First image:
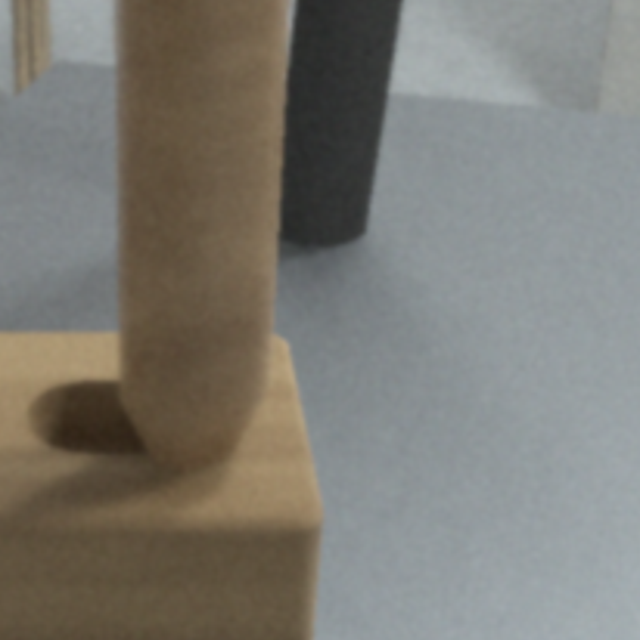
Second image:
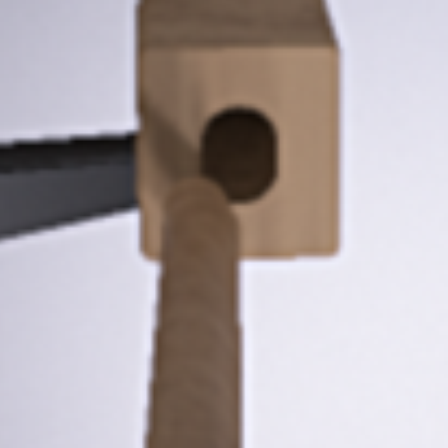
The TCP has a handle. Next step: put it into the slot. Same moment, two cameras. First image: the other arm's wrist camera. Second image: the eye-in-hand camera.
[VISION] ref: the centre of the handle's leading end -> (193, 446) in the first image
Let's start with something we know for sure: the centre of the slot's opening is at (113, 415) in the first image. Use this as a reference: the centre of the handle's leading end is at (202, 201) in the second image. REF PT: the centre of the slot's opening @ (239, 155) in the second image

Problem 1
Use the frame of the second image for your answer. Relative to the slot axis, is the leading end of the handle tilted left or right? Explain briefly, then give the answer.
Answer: Leading end at (202, 201)
30 mm back along its center line: (198, 345)
If it were straight, that would be at (212, 349)
The difference has a component of 13.6 px left
At about 12.73 px/mm, that's 13.6 / 12.73 = 1.1 mm
Its tail end leans asin(1.1 / 30) = 2° that way, so its leading end points right
Final answer: right

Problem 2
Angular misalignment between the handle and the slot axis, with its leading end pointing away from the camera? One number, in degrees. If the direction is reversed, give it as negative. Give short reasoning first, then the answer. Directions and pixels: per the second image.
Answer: If it were straight, the handle would be seen about 23° from end-on
It's seen about 22° from end-on
Its tail end leans 23 - 22 = 1° towards the camera, so its leading end points away from the camera
Final answer: 1

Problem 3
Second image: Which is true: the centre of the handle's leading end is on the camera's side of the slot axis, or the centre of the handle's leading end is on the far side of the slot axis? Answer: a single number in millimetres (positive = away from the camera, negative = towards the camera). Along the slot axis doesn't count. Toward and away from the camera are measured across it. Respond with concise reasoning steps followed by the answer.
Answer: The second image: leading end at (202, 201), slot at (239, 155)
The first image: leading end at (193, 446), slot at (113, 415)
Let g be the gap along the axis, d the offset away from the second image's camera, and s the offset to the right in the second image
s ≈ -3.8 mm
In the second image it looks 3.9 mm out along the axis: 0.36 g + 0.93 d + 0.03 s = 3.9
In the first image it looks -1.6 mm out along the axis: 0.82 g + 0.04 d + 0.56 s = -1.6
Solving: g = 0.4 mm, d = 4.1 mm
Final answer: 4.1

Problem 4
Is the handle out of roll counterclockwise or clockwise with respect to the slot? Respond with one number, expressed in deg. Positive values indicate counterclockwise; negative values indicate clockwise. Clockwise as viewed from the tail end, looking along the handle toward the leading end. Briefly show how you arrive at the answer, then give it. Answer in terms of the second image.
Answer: Across its leading end, its midline runs from (187, 210) to (218, 192)
Matched to the slot, that would run from (184, 201) to (221, 201)
So it's rolled about 29° counterclockwise
Final answer: 29
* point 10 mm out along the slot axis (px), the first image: (113, 260)
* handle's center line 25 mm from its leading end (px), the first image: (202, 11)
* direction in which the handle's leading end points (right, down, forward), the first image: [0.01, 0.89, 0.46]
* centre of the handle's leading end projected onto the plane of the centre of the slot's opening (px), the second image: (202, 199)
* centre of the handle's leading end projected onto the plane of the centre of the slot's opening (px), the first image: (193, 452)

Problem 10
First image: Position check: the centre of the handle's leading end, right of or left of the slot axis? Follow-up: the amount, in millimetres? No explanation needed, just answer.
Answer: right, 4.5 mm

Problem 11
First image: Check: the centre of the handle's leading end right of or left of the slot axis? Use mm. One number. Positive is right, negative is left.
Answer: 4.5

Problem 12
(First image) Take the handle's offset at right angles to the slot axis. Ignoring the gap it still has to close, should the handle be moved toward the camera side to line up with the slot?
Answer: No
